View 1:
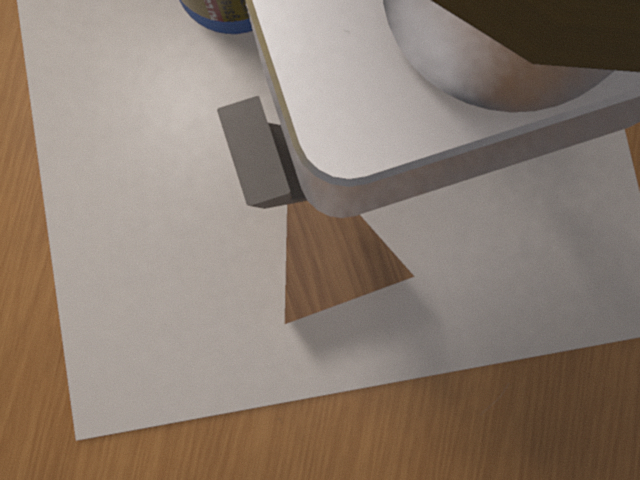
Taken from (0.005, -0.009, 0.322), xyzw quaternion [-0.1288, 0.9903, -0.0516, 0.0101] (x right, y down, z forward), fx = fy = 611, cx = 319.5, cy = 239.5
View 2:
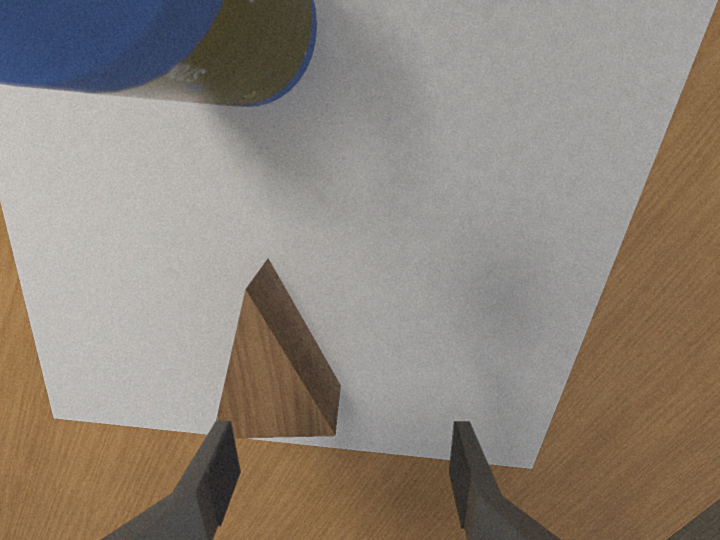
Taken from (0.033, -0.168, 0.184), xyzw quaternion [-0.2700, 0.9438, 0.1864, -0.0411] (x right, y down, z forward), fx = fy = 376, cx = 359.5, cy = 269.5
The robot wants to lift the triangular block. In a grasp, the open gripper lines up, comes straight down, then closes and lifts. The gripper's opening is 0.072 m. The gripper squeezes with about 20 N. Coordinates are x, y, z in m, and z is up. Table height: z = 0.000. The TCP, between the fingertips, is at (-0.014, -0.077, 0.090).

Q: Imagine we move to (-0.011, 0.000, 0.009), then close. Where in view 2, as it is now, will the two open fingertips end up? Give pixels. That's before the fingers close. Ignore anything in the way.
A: (222, 415) and (341, 415)

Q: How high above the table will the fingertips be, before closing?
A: 0.009 m

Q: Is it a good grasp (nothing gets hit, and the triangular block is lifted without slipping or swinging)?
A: No

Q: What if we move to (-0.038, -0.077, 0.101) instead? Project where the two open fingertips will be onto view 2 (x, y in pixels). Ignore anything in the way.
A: (291, 506) and (518, 508)

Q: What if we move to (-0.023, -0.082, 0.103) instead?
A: (254, 483) and (494, 484)
